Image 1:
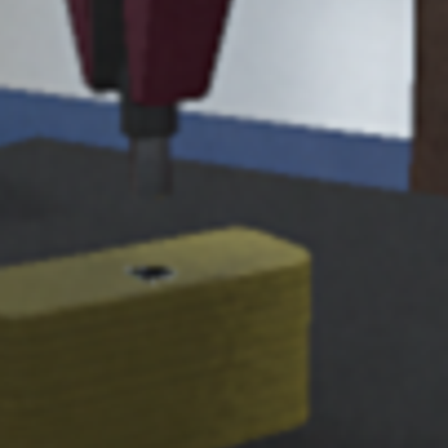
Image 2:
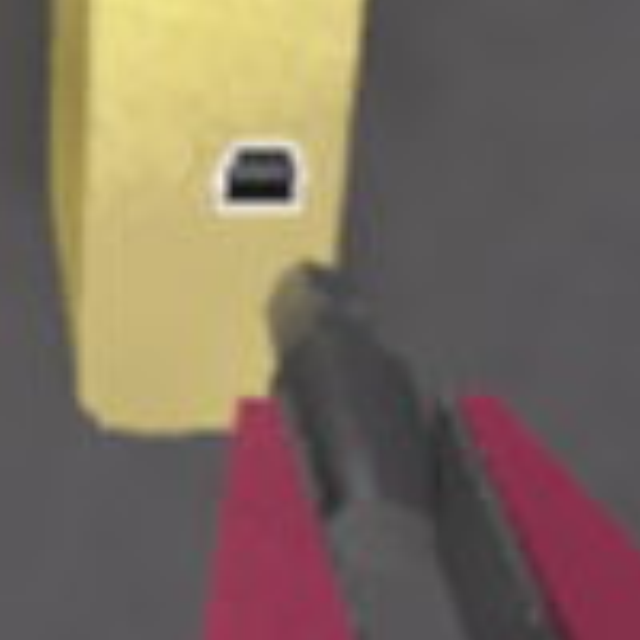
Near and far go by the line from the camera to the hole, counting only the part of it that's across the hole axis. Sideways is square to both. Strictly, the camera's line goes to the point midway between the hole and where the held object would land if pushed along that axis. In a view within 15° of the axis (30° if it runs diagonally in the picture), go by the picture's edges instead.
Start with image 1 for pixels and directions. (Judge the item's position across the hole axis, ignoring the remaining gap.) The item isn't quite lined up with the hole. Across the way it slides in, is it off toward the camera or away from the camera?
toward
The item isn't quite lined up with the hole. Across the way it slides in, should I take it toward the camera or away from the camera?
away
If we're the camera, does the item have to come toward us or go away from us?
away from us
